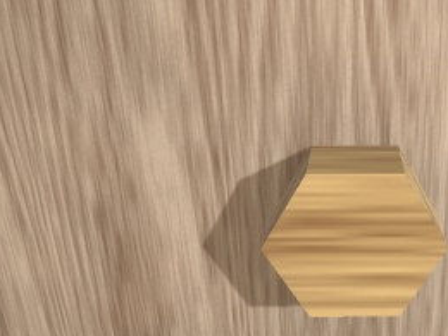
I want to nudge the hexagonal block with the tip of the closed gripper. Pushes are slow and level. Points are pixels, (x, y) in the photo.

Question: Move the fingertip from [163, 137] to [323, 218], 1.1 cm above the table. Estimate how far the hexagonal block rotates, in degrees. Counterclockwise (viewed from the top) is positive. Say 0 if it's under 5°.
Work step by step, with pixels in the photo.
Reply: In the photo, it goes mostly right.
The center of mass is at [355, 229]. Projected to the push's height, it's at [355, 236].
The push's line passes through the center of mass.
Pushing right, through the center of mass, slides it with almost no turn.
Answer: 0
